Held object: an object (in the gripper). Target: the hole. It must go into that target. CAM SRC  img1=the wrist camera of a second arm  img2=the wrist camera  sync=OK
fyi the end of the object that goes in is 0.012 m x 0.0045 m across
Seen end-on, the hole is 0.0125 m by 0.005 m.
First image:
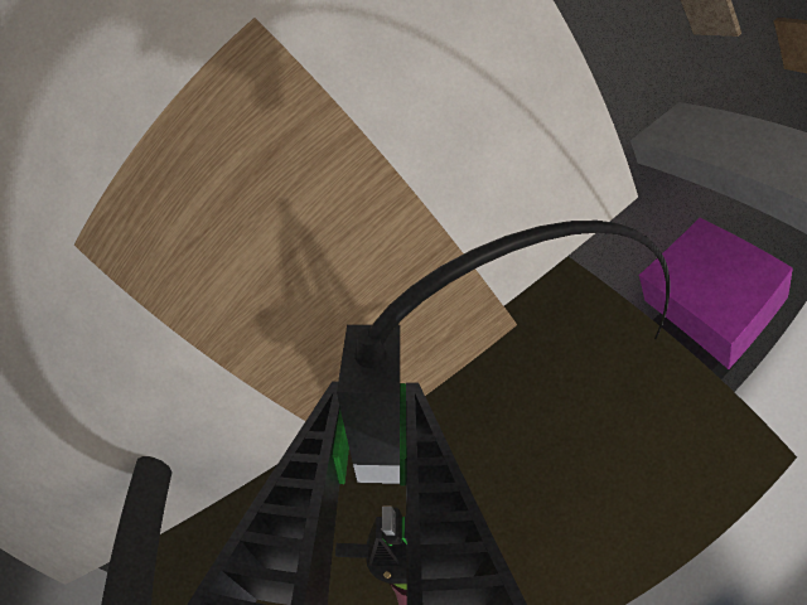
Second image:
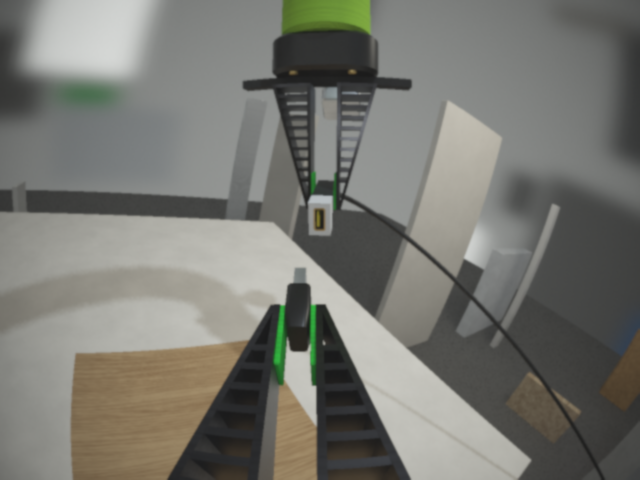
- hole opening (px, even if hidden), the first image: (379,454)
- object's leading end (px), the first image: (386,518)
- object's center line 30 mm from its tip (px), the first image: (396,530)
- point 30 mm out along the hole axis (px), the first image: (383,488)
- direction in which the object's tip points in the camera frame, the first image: [-0.13, -0.72, -0.68]
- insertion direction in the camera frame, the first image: [0.00, -0.77, -0.64]
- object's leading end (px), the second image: (301,279)
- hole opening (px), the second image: (319,219)
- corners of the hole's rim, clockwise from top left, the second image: (315,209), (323,209), (323,229), (315,229)
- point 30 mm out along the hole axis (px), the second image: (312,244)
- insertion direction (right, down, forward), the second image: [0.12, -0.46, 0.88]
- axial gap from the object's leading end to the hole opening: 63.0 mm
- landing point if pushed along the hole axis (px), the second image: (320,215)
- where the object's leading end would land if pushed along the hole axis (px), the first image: (380,460)
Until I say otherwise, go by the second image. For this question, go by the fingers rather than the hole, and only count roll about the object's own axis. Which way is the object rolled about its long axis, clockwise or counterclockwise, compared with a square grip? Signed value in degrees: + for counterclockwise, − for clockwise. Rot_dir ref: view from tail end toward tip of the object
0
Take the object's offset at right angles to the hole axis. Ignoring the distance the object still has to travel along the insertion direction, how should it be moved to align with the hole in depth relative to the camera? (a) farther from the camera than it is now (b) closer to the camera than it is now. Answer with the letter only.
a
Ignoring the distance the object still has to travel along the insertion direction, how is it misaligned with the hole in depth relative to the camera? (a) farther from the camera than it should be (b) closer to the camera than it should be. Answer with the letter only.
b
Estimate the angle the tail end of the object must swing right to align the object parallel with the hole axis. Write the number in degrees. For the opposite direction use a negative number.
-8
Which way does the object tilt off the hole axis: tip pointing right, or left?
left
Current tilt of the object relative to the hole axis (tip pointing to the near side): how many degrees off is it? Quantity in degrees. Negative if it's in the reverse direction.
1
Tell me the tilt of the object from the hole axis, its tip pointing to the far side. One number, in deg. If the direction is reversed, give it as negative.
-1
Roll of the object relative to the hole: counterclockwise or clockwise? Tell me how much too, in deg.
0°
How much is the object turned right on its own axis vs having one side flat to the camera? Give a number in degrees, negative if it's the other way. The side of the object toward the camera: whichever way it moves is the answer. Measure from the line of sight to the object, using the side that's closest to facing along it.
-5
